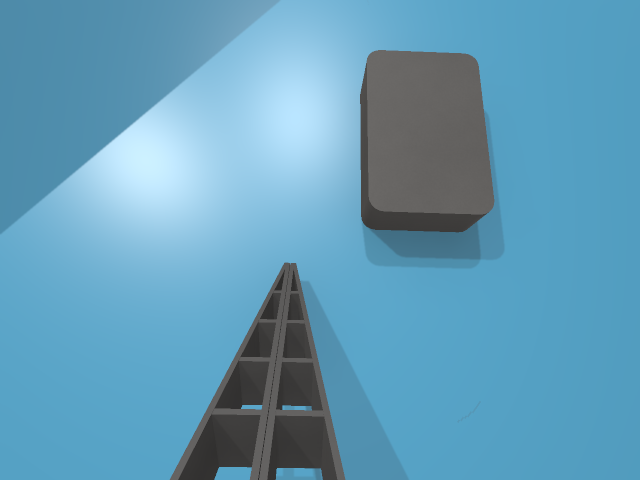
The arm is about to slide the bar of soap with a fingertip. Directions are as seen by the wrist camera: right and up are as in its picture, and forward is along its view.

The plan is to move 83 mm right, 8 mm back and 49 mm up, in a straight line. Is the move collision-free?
No

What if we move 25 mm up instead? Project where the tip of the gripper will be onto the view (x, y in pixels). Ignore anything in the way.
(290, 218)

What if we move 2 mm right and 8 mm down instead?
(295, 289)

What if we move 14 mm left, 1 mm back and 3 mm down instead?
(260, 279)
